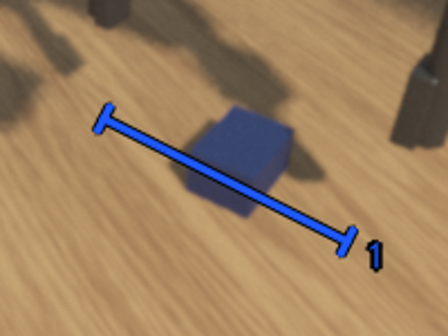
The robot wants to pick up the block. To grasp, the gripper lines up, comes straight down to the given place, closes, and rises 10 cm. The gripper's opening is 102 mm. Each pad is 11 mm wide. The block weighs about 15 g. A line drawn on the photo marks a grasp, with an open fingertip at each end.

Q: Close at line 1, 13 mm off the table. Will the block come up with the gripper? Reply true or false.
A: true
